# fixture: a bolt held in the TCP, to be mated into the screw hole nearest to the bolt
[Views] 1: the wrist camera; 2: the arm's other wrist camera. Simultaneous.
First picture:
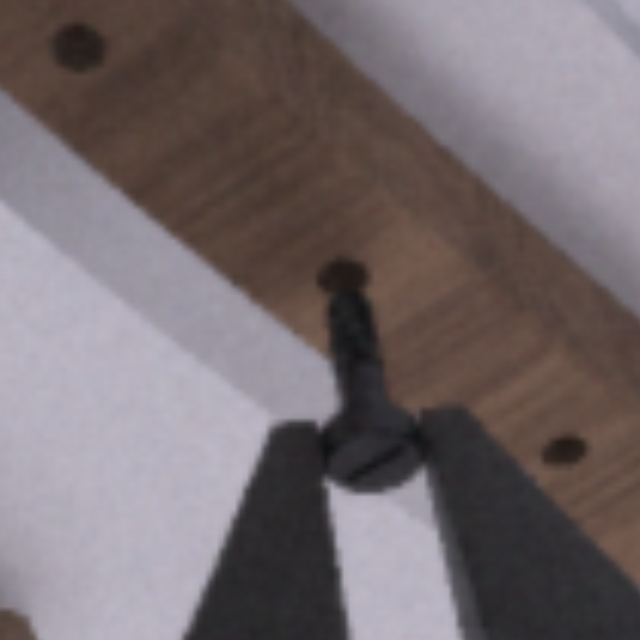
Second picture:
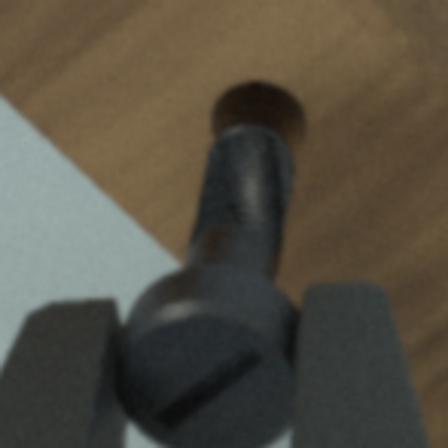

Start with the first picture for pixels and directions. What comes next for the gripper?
It's lined up and straight, so slide it straight in.
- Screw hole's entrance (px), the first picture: (343, 278)
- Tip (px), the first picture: (348, 306)
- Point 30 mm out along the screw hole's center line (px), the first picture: (384, 540)
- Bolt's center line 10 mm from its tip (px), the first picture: (361, 388)
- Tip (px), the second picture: (251, 163)
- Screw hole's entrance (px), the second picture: (258, 124)
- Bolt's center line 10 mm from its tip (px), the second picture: (229, 277)
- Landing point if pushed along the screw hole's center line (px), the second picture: (258, 124)
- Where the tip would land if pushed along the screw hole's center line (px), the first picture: (344, 278)
